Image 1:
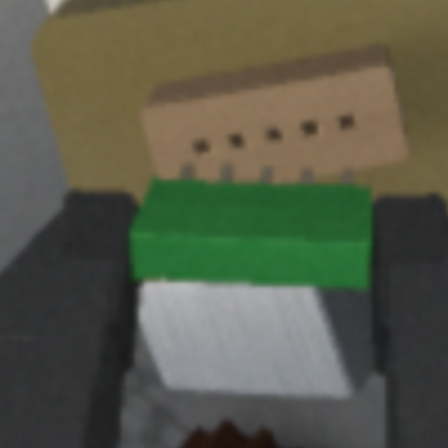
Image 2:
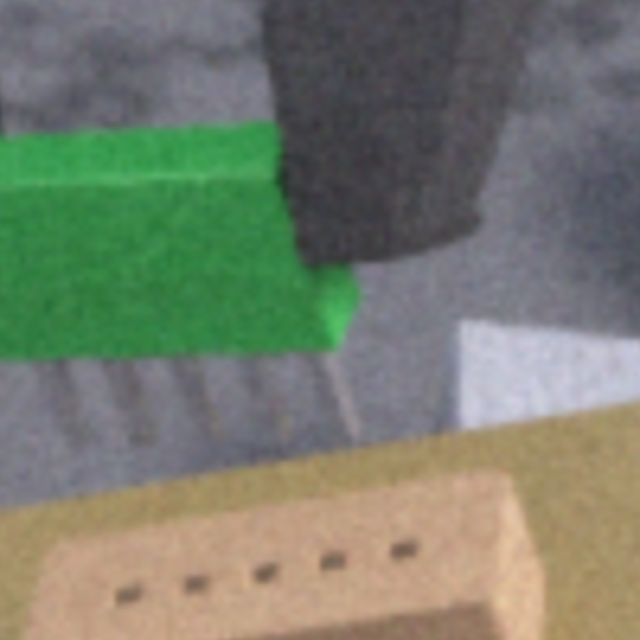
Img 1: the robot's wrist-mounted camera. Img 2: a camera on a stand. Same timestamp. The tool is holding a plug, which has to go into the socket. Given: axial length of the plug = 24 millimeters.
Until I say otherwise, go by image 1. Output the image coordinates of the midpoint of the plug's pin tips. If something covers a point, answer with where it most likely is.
(268, 171)
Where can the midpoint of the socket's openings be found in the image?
(274, 135)
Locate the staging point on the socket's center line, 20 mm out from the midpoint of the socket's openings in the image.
(264, 200)
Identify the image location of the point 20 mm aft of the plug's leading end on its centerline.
(252, 245)
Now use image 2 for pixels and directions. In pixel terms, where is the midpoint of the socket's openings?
(262, 570)
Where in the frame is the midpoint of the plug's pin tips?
(212, 440)
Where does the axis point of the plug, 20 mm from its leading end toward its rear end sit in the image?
(126, 204)
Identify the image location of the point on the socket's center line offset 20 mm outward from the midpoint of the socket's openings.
(170, 341)
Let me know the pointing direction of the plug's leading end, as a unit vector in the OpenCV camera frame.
[0.33, 0.88, 0.35]
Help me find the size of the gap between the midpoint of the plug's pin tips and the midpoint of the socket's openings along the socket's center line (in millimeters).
11.4 mm
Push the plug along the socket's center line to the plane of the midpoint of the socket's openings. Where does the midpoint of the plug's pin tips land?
(263, 569)
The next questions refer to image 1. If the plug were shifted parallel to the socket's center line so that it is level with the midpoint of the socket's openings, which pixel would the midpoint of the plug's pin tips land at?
(273, 136)
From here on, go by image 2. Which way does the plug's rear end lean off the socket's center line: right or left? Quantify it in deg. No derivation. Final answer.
right, 1°
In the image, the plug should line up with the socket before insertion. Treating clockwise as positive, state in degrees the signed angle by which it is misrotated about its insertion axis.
+12°
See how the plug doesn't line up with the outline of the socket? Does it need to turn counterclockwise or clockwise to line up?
counterclockwise
